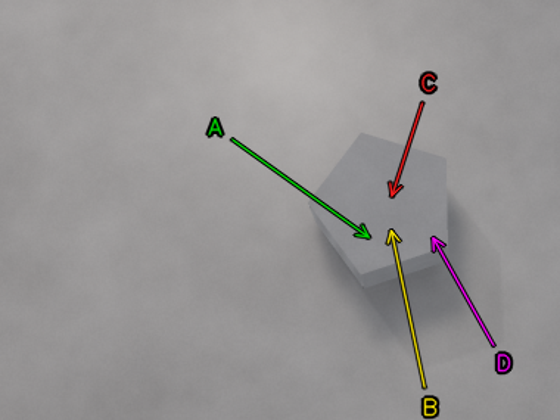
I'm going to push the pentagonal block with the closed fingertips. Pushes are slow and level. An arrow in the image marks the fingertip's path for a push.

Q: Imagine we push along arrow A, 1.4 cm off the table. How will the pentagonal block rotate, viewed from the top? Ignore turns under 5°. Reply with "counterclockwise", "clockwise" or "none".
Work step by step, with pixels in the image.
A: The push goes from (232, 139) to (368, 237).
In the image, it goes mostly right.
The center of mass is at (385, 212).
The push's line passes below the center of mass.
Pushing right, below the center of mass, turns it counterclockwise.
Answer: counterclockwise
